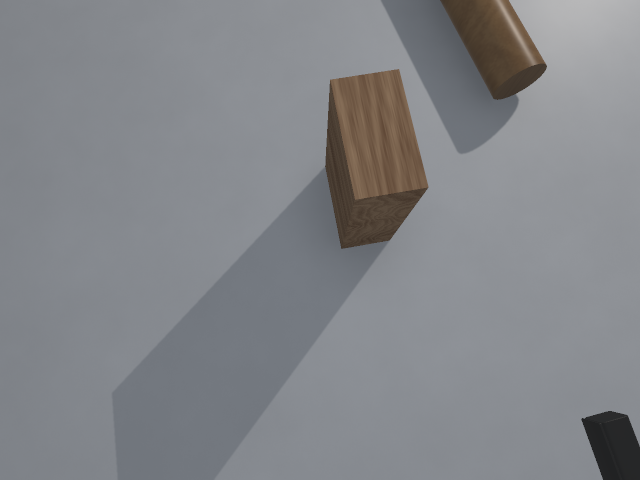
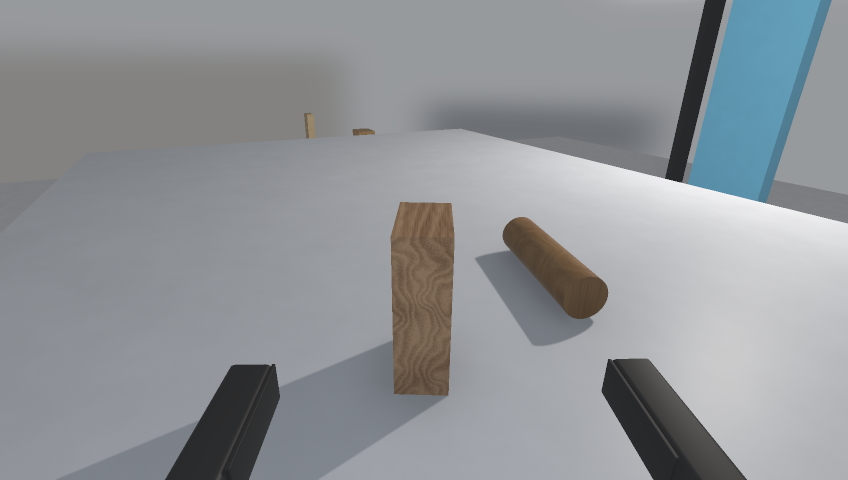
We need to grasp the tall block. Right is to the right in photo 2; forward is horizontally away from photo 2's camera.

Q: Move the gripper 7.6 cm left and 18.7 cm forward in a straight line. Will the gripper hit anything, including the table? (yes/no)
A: yes
